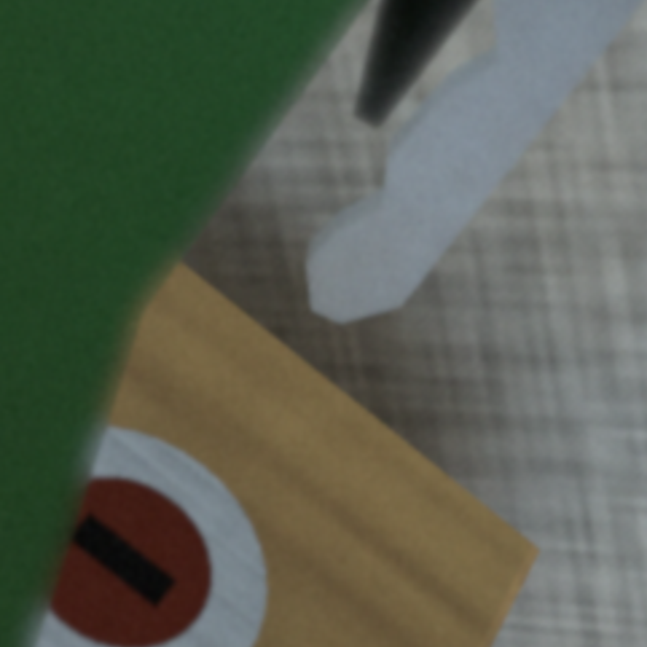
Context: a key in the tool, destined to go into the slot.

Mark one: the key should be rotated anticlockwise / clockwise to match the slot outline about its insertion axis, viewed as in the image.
clockwise

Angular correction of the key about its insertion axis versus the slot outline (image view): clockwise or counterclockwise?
clockwise

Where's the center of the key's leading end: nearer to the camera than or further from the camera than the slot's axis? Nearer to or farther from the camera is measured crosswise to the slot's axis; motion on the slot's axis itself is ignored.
Further

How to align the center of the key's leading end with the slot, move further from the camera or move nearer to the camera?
Nearer

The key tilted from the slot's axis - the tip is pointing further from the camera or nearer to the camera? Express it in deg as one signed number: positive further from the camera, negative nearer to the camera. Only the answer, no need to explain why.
-3

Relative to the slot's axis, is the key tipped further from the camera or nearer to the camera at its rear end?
Further

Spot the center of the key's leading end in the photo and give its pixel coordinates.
(328, 306)

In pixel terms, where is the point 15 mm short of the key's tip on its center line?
(459, 135)

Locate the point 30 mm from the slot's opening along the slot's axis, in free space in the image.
(352, 276)

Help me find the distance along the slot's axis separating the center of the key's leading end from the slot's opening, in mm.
25

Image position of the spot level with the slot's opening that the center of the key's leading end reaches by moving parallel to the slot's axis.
(141, 535)
